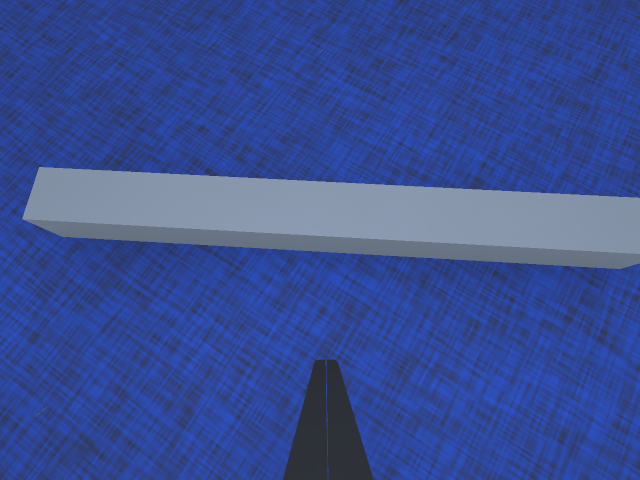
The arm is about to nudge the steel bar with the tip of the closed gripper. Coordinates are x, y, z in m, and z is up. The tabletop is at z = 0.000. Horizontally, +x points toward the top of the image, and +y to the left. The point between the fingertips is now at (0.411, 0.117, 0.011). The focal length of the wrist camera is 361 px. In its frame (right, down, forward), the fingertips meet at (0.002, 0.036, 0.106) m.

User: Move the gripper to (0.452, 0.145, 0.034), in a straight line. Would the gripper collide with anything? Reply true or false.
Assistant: false

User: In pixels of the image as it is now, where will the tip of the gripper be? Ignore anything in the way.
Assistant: (219, 203)

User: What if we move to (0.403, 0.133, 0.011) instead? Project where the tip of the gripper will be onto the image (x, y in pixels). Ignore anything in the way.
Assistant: (269, 391)

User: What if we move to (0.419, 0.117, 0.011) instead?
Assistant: (325, 333)

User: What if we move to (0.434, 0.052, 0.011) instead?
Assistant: (533, 283)
